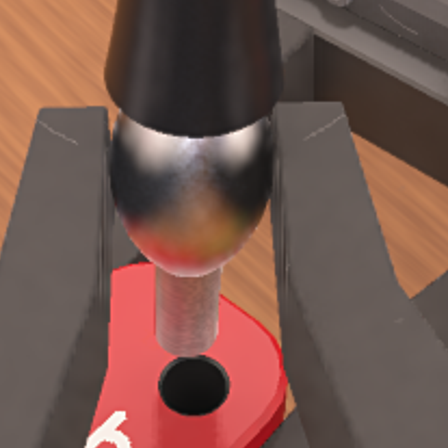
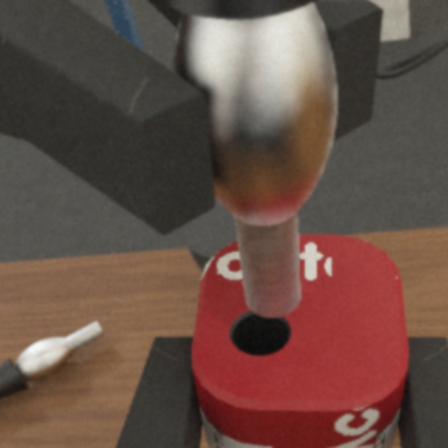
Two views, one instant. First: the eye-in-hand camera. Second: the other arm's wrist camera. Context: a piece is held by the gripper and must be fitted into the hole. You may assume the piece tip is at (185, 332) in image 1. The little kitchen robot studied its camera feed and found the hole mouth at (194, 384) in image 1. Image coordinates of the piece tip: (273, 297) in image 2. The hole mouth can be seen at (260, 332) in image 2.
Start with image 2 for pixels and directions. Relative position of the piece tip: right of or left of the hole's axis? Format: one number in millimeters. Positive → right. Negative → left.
2
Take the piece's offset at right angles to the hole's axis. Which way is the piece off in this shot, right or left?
It's off to the right.
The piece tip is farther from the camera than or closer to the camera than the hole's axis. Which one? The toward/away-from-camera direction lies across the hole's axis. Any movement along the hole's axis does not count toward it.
closer
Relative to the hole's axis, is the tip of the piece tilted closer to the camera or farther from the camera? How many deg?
farther, 1.4 deg
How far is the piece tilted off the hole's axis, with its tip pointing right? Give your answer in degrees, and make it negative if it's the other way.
1.7
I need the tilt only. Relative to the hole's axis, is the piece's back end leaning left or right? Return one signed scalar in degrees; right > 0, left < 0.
-1.7
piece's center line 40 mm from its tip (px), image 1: (196, 21)
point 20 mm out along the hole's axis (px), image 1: (190, 265)
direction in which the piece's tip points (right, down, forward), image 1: [-0.01, 0.68, 0.73]
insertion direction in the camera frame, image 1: [0.03, 0.68, 0.73]
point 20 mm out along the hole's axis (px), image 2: (251, 195)
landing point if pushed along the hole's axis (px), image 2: (275, 338)
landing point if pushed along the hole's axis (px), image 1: (187, 369)
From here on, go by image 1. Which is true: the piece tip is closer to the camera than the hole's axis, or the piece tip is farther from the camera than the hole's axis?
farther
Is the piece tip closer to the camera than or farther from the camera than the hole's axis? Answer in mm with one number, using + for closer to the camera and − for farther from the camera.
-2
